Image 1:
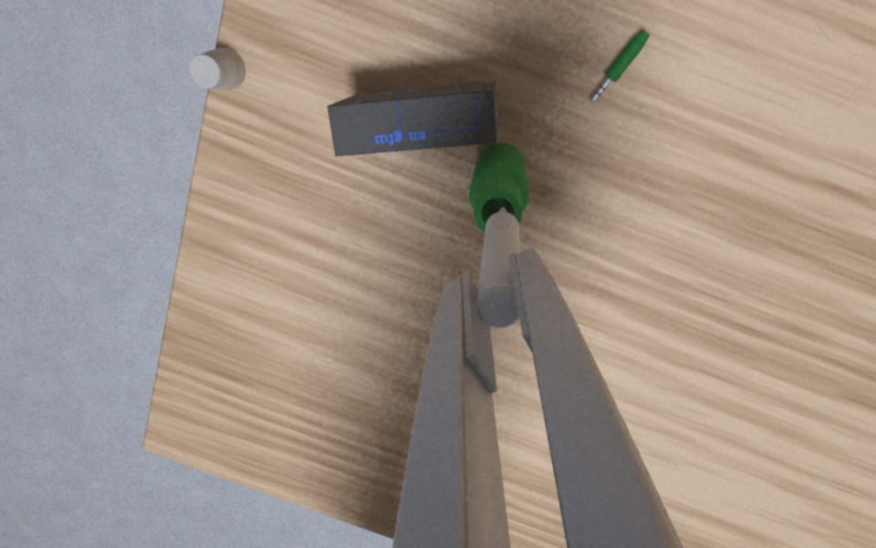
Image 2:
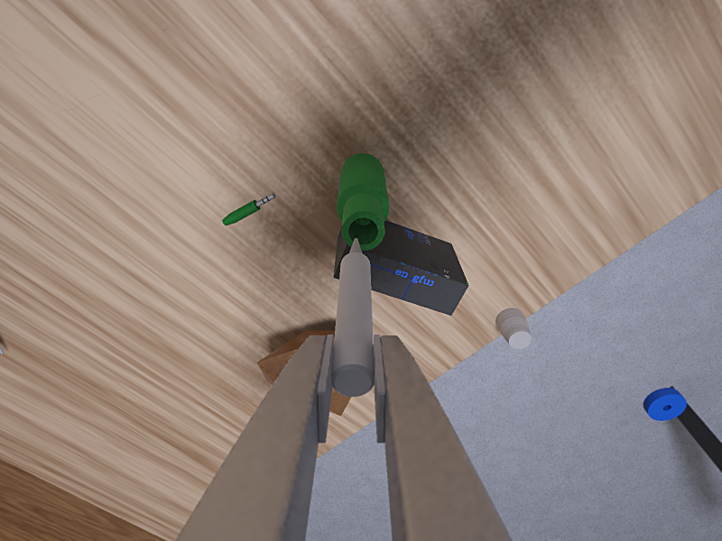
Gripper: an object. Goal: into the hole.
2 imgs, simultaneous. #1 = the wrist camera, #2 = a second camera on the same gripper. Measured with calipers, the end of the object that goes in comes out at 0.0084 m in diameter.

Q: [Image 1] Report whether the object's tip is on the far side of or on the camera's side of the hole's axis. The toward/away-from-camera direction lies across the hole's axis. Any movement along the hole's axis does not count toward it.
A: camera's side

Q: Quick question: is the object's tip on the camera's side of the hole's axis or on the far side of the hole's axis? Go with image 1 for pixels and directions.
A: camera's side

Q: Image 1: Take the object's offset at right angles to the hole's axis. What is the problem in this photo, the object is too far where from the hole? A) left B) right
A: B

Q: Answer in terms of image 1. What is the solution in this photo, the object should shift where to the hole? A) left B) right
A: A
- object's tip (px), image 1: [502, 209]
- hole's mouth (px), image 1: [497, 213]
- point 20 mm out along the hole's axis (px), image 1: [496, 227]
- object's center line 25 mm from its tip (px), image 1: [502, 227]
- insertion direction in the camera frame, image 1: [0.11, -0.38, 0.92]
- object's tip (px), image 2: [356, 239]
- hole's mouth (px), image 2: [363, 231]
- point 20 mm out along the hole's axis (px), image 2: [363, 250]
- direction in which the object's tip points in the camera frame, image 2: [0.00, -0.49, 0.87]
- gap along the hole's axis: 5 mm
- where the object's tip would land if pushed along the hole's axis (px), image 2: [356, 235]
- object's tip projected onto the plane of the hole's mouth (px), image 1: [503, 206]

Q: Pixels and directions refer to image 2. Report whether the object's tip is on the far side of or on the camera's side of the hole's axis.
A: far side
